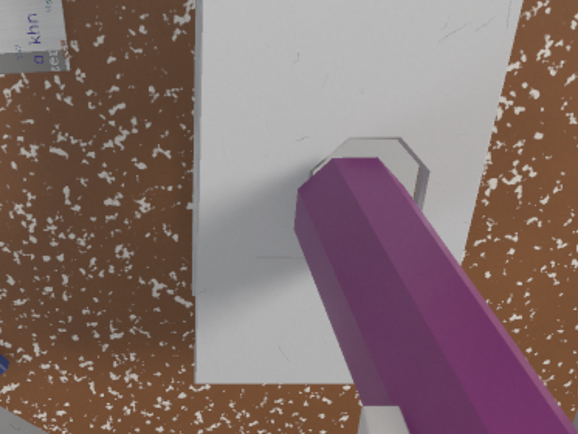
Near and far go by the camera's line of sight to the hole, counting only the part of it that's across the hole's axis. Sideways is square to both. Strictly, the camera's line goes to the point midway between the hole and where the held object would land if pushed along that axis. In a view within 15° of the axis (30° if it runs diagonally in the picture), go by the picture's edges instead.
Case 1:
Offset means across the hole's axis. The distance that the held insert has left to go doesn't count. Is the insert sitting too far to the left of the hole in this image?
Yes

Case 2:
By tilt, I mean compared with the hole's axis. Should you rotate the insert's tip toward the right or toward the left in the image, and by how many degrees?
Toward the right, 3°

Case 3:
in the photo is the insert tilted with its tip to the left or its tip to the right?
left

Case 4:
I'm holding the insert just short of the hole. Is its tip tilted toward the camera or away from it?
Toward the camera.
